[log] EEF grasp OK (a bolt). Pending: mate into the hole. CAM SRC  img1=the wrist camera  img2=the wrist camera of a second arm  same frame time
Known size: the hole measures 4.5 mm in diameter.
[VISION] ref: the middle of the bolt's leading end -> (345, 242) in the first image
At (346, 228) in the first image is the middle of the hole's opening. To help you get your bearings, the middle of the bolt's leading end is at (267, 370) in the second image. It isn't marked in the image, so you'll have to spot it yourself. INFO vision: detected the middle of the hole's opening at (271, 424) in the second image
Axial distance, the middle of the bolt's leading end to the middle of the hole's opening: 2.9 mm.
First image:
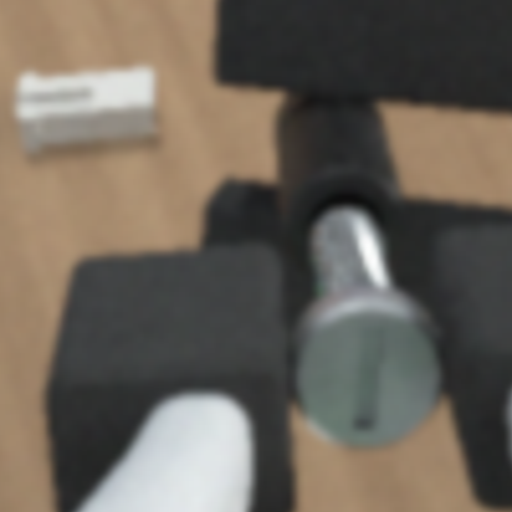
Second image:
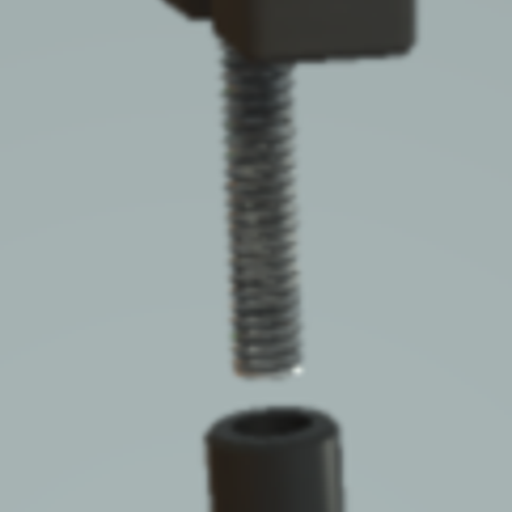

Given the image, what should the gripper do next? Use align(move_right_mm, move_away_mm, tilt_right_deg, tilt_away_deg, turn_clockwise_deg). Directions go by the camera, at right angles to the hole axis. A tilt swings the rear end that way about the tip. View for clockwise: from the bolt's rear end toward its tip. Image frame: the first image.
align(0.2, 0.0, 0, 2, 0)
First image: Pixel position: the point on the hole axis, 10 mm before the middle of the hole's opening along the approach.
(354, 278)
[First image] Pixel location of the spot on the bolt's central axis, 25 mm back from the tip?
(367, 370)
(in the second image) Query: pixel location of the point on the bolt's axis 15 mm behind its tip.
(257, 80)
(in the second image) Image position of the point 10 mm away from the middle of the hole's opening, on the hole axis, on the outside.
(259, 239)
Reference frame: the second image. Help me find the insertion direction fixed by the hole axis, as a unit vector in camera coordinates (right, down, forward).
[0.07, 0.90, 0.42]
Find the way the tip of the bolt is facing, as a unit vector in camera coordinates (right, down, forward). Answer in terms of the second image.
[0.04, 0.91, 0.42]
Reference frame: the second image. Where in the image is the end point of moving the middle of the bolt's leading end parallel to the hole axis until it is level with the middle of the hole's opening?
(271, 423)
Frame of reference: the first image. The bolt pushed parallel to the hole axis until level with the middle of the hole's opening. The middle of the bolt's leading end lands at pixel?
(343, 228)
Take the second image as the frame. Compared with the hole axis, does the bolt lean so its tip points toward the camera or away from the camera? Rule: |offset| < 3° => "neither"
neither
